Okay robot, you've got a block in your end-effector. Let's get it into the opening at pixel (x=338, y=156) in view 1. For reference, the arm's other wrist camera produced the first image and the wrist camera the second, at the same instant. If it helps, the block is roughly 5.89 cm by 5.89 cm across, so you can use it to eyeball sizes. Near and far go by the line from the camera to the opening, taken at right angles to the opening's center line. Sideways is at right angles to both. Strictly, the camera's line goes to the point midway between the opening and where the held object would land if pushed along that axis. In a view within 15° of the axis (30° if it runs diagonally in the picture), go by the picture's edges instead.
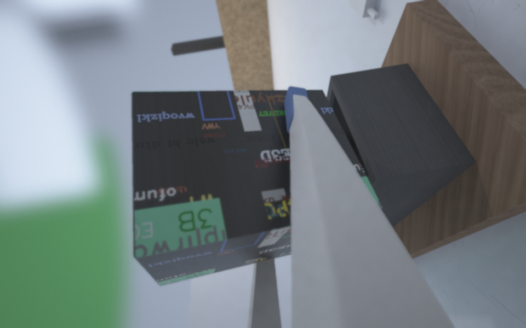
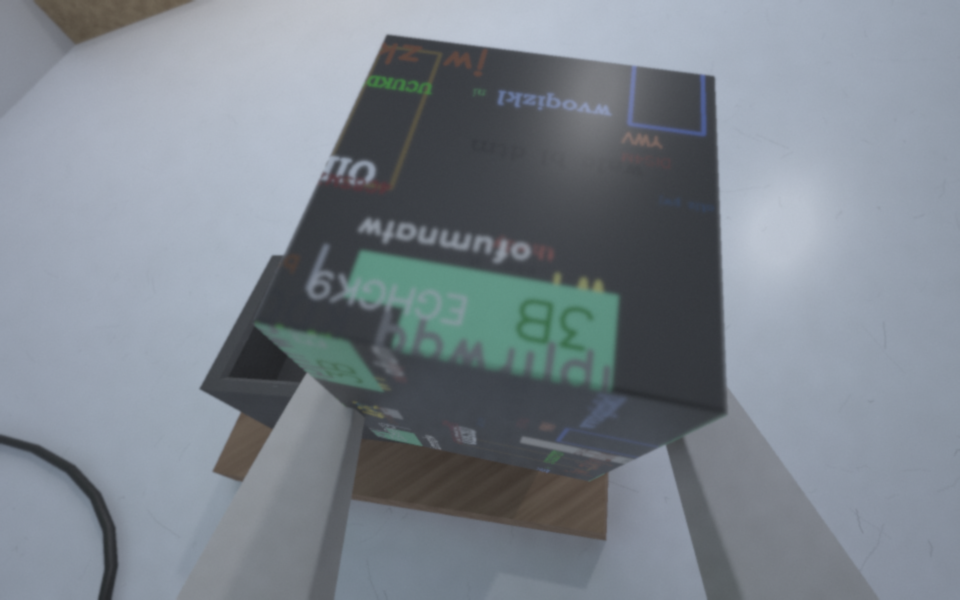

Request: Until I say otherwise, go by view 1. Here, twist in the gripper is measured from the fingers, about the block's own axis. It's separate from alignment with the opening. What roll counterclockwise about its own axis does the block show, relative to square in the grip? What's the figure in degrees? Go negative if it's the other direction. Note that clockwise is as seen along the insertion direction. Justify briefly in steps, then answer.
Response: Across its leading end, its midline runs from (301, 129) to (343, 232)
Square in the fingers, that would run from (298, 136) to (349, 226)
So it's rolled about 12° clockwise
So: -12
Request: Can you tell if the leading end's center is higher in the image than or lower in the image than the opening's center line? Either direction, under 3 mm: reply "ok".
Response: lower
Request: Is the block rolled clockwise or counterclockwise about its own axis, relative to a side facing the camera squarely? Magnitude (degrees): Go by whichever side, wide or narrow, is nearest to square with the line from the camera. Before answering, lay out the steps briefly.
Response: Across its leading end, its midline runs from (301, 129) to (343, 232)
Square to the camera, that would run from (311, 118) to (329, 234)
So it's rolled about 25° counterclockwise
So: 25° counterclockwise
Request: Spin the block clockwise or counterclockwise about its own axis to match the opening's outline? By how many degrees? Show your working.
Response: Across its leading end, its midline runs from (301, 129) to (343, 232)
Matched to the opening, that would run from (300, 130) to (344, 231)
So it's rolled about 2° clockwise
So: 2° counterclockwise
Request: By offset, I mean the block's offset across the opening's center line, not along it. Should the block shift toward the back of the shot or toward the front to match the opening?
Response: Toward the back
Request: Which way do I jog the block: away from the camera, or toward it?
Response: away
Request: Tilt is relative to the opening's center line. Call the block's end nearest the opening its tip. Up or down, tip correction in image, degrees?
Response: Up 2°
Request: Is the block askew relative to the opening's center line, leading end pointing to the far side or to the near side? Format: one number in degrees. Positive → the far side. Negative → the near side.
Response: +18
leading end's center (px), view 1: (320, 175)
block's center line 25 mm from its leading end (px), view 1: (274, 181)
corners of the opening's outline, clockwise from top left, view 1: (332, 93), (366, 173), (343, 212), (320, 145)
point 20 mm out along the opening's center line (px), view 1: (309, 161)
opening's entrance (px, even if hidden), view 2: (443, 319)
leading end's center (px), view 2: (500, 358)
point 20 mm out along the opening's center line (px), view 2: (425, 291)
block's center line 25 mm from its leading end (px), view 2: (503, 326)
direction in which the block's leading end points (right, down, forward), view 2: [0.00, 0.45, 0.89]
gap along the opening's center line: 25.0 mm
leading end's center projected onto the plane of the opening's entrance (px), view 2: (518, 392)
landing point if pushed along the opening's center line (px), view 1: (368, 166)
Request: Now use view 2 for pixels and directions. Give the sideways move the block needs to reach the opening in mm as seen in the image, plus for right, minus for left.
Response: -10.2 mm
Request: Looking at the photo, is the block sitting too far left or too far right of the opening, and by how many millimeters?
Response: Too far right, 10.2 mm
